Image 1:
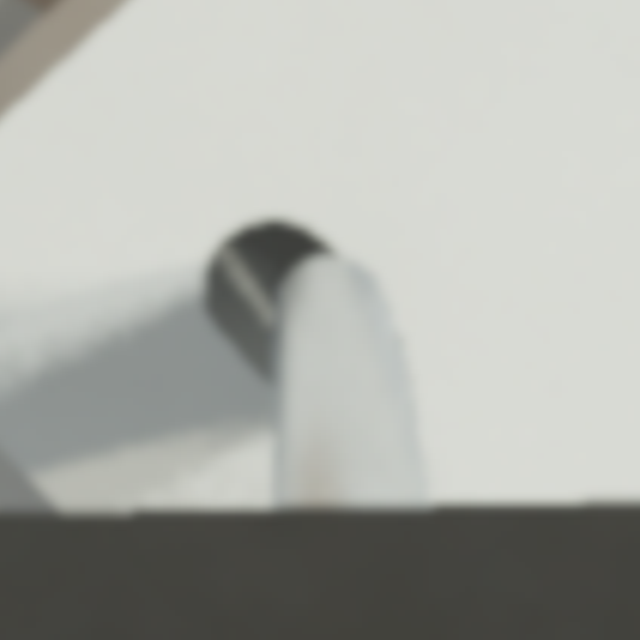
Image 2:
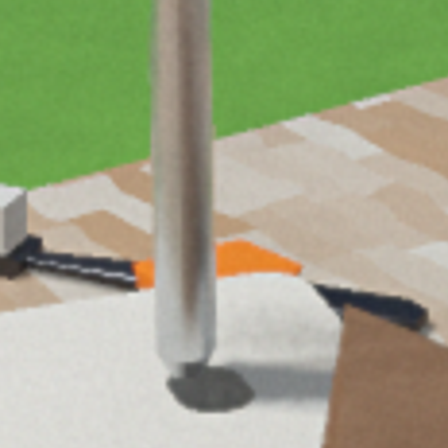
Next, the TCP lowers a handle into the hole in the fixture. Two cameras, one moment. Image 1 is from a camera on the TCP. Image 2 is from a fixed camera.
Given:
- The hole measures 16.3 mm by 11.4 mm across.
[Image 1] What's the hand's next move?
Twist the handle 20° counterclockwise, as seen from its tail end. Shift the handle 3.7 mm left. Then push it straight in.
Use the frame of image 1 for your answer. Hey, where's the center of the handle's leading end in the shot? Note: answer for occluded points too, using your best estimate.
(341, 323)
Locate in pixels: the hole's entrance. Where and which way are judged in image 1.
(293, 309)
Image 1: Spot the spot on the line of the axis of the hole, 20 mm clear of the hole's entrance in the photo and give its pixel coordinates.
(299, 396)
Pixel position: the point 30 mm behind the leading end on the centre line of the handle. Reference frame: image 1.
(351, 455)
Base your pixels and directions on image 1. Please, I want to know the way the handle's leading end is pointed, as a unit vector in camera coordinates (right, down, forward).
[0.02, -0.39, 0.92]
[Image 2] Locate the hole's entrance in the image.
(210, 389)
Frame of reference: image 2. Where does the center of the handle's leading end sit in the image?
(186, 366)
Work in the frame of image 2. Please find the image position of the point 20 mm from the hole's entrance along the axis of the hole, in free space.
(207, 260)
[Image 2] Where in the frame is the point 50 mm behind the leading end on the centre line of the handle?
(180, 43)
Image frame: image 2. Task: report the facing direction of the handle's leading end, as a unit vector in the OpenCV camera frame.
[0.00, 0.95, 0.31]
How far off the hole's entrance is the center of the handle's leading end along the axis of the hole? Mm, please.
2.9 mm
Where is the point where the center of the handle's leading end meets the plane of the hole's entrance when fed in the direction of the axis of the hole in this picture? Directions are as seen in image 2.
(187, 384)
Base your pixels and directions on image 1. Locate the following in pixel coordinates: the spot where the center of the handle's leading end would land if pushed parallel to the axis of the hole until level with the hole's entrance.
(340, 311)
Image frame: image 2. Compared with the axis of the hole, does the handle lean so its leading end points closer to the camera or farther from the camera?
farther
